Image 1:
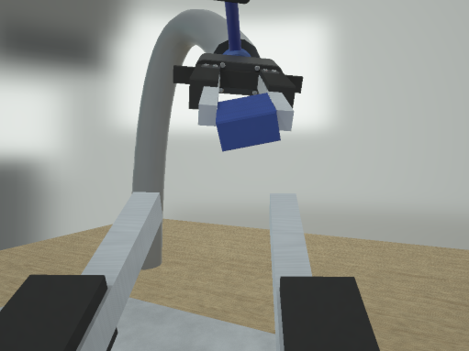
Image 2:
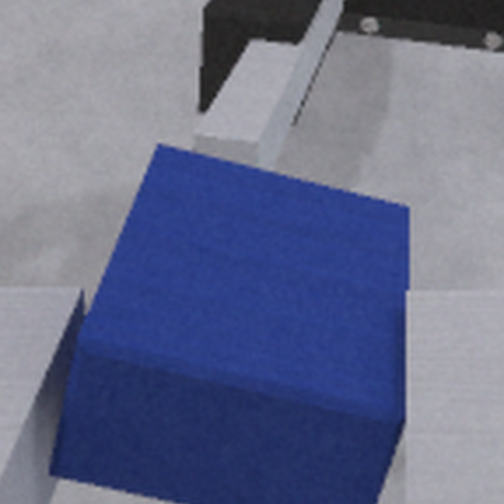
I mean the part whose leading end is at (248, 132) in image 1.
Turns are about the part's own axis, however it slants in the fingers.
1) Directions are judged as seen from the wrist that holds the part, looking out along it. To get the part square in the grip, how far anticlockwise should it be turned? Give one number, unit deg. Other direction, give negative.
15
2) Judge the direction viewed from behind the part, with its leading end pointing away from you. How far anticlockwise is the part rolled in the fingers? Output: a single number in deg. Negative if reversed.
-15
